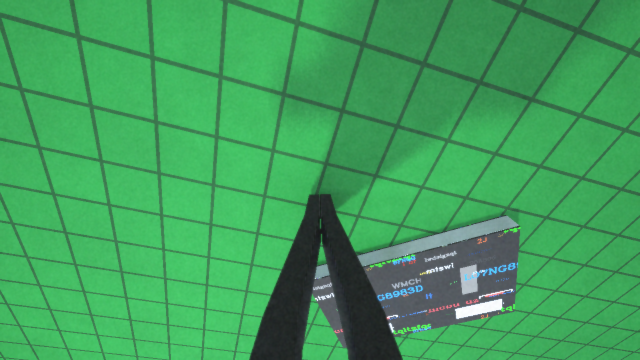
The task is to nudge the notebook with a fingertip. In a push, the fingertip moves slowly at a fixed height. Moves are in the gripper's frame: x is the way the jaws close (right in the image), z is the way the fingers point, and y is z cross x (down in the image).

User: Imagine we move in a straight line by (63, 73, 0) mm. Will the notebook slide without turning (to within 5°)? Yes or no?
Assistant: Yes
